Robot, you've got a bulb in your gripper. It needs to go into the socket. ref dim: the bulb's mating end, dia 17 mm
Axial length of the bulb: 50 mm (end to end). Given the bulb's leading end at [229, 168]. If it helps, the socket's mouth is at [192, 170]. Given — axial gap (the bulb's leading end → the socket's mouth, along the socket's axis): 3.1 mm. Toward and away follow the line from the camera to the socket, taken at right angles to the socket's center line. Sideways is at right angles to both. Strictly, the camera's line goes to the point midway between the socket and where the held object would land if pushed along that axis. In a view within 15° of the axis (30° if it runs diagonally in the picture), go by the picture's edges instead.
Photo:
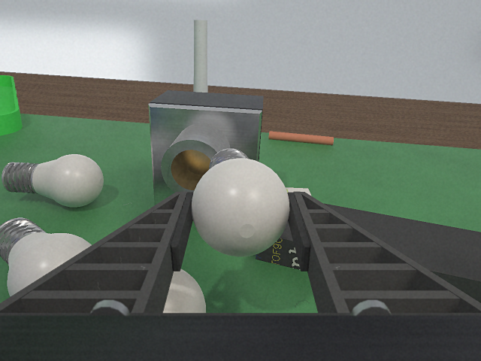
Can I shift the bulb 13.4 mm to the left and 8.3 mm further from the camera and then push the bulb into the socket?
No. Swing the bulb's back end 9 degrees to the left and 6 degrees further from the camera, pivoting on its leading end. Then make that move, and push it straight in.
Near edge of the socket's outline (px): [199, 151]
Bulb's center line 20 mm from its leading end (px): [235, 187]
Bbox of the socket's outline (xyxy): [171, 149, 214, 190]
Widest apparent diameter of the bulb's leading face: 39 px
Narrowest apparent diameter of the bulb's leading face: 37 px
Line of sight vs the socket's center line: 25 degrees
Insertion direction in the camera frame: [0.07, -0.41, 0.91]
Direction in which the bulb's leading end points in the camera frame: [-0.12, -0.36, 0.92]
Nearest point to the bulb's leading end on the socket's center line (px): [191, 173]
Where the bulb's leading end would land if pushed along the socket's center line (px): [230, 165]
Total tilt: 11 degrees
